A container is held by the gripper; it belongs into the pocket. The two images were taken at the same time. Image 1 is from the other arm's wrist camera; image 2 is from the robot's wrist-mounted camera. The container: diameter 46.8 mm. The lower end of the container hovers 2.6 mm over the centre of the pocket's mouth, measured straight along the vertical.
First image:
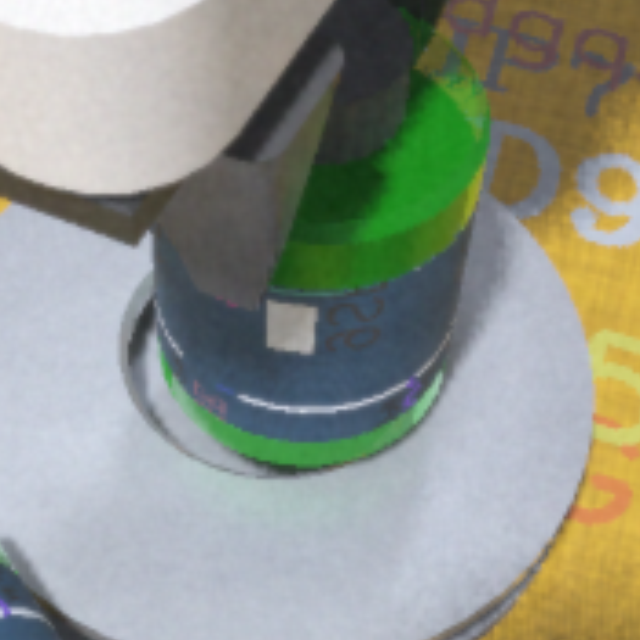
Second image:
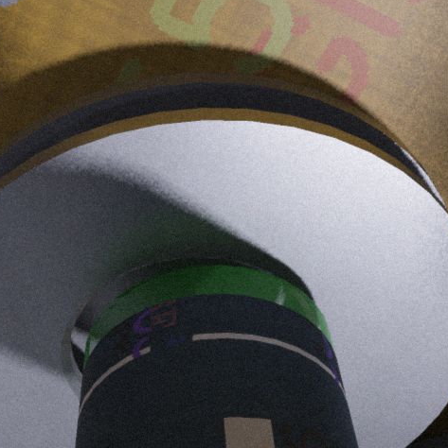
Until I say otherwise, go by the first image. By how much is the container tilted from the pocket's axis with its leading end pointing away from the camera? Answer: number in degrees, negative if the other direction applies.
-1
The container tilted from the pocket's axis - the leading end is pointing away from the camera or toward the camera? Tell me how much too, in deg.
Toward, 1°
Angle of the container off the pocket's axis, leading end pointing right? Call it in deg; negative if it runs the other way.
1
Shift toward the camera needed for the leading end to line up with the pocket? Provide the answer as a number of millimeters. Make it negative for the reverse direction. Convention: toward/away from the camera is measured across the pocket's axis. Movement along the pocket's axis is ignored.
-1.8
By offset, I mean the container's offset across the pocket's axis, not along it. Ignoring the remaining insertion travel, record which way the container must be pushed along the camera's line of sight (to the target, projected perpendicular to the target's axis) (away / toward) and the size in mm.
Away, 1.8 mm
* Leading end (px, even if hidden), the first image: (302, 348)
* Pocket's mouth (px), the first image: (272, 345)
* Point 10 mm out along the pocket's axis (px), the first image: (275, 312)
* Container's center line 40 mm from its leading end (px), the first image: (312, 198)
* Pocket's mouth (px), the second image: (192, 356)
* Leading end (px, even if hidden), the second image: (209, 350)
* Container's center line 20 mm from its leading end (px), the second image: (215, 436)
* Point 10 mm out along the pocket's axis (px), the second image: (195, 395)
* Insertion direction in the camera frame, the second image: [-0.10, -0.59, 0.80]
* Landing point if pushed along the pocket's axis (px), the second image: (208, 340)
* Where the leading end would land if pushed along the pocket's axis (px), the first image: (301, 357)
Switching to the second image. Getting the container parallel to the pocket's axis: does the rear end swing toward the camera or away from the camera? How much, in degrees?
Toward, 1°
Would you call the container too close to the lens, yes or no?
Yes
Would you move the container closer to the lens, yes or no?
No
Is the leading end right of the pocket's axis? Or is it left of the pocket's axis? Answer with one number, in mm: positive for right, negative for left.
3.3
